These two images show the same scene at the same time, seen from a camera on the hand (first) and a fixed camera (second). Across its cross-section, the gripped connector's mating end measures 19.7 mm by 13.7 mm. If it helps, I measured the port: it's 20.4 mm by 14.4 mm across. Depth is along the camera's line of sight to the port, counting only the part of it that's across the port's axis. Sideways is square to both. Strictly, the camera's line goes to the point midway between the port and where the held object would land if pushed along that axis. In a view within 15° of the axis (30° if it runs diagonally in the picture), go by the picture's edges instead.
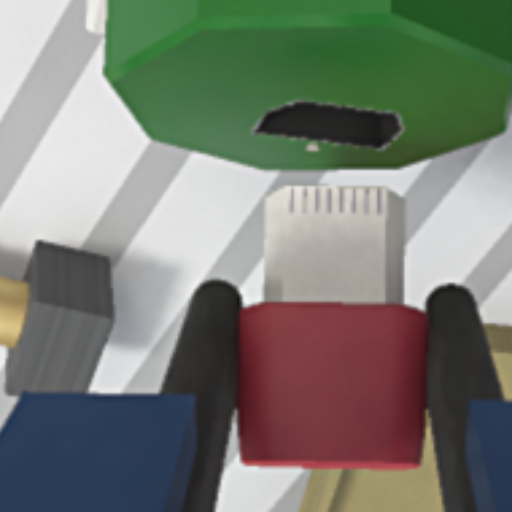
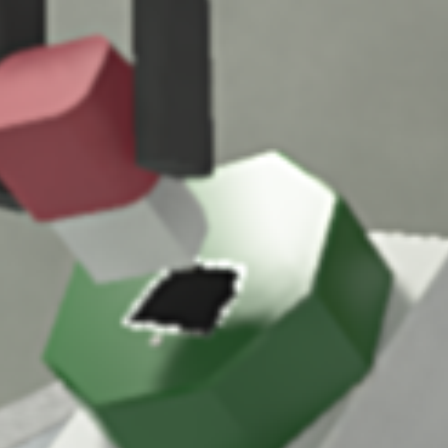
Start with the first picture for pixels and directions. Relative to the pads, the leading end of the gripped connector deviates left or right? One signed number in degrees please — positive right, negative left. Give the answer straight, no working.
0

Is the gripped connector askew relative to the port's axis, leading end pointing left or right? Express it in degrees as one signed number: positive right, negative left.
0

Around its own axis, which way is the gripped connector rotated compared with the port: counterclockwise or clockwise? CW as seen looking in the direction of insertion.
Counterclockwise

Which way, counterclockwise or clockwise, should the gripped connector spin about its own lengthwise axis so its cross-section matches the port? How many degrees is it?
Clockwise, 18°

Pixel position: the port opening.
(332, 124)

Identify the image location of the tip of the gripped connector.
(335, 199)

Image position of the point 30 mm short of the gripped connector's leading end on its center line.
(331, 409)

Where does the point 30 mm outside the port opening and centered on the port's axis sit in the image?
(329, 327)

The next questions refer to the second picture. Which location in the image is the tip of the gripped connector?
(158, 245)

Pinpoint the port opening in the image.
(189, 296)

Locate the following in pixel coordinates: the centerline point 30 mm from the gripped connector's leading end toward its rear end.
(63, 117)

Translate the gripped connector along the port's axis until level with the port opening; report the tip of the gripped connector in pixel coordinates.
(193, 292)

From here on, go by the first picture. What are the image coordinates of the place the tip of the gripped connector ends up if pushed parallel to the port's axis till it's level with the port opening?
(337, 122)
